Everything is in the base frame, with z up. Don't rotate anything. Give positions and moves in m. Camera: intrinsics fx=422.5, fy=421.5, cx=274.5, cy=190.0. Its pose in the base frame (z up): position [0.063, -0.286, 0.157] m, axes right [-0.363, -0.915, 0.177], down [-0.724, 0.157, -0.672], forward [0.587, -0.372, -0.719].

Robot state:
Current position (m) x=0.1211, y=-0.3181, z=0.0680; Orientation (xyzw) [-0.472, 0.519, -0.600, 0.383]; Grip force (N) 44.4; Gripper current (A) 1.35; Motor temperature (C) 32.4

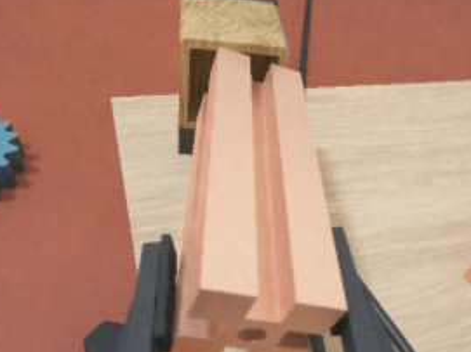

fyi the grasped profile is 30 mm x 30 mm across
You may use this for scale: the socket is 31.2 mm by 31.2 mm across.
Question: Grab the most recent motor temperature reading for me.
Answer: 32.4 C
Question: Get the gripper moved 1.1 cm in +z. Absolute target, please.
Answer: x=0.1211, y=-0.3181, z=0.0790
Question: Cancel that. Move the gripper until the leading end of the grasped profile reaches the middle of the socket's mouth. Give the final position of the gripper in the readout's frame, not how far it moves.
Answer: x=0.1249, y=-0.3133, z=0.0680
